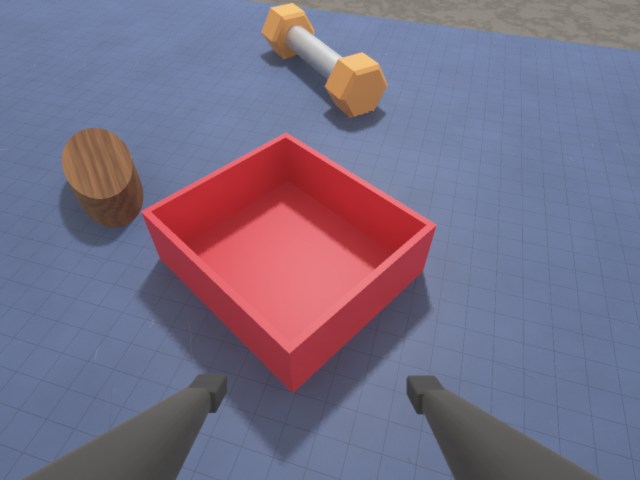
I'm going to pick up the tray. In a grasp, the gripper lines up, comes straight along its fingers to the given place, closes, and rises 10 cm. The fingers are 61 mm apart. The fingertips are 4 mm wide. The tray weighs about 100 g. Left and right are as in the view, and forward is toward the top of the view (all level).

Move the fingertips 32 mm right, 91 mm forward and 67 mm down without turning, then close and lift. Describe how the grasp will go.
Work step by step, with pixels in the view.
Open fingertips: (320, 285) and (423, 285)
Their height above the table: 10 mm
Way in: clear.
The fingers overlap it by 48 mm from their tips.
Width at the pads: 42 mm
Once gripped, the pads press on it head-on.
Weight: about 100 g
Center of mass: (289, 249)
The pads can hold that.
Answer: It's held firmly, and lifts cleanly.
